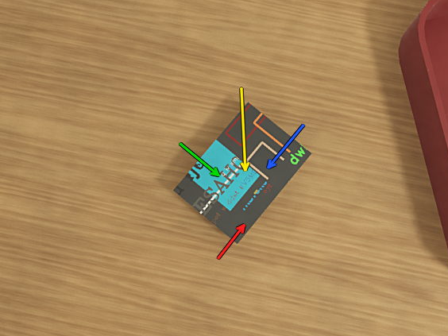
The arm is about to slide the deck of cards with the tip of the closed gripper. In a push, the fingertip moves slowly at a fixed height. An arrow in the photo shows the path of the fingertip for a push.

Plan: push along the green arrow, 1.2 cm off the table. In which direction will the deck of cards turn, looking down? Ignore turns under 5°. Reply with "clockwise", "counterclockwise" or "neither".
counterclockwise
